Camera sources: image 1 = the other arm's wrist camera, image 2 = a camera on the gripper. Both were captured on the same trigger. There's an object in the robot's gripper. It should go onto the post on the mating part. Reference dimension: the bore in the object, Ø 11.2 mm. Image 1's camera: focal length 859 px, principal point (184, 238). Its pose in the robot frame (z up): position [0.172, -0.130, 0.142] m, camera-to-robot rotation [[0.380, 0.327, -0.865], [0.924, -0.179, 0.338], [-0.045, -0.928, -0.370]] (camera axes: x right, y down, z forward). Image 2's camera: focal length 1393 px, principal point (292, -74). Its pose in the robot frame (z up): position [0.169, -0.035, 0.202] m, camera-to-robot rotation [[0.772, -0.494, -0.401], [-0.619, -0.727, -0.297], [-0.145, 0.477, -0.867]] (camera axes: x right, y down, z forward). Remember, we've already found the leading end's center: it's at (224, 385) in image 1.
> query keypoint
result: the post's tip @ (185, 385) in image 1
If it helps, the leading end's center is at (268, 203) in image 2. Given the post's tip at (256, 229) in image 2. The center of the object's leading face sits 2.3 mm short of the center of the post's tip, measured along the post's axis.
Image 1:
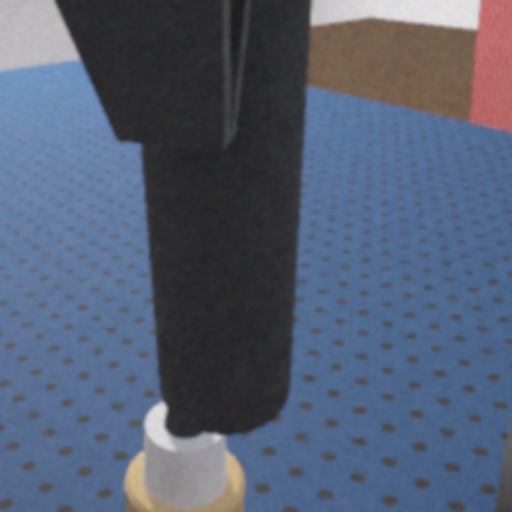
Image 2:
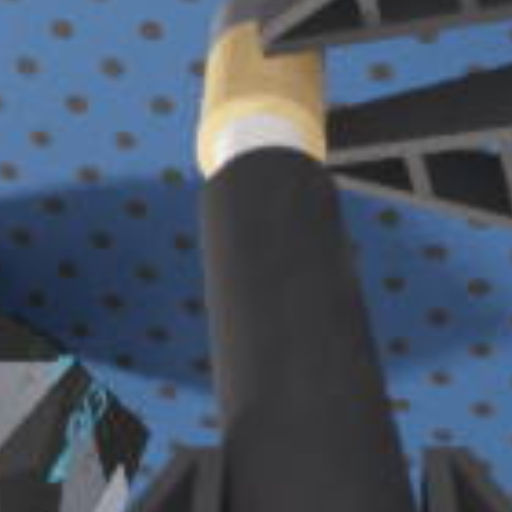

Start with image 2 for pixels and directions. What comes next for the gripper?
Tilt the object's rear end 8° to the left, pivoting on its leading end. Move the object 1.2 mm to the left and 5.0 mm away from the viewer. Then push it straight on.
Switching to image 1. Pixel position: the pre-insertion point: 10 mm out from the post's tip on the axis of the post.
(185, 314)
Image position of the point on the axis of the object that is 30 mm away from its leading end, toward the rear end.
(222, 157)
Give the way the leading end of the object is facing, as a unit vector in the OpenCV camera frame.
[0.04, 0.79, 0.61]
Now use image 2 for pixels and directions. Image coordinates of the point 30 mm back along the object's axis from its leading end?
(304, 413)
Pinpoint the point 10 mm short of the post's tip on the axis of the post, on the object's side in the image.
(251, 290)
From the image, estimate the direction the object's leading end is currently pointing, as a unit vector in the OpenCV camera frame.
[-0.11, -0.40, 0.91]
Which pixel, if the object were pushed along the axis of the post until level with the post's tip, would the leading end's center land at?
(269, 190)
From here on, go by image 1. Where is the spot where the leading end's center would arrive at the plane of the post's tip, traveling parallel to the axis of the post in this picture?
(224, 401)
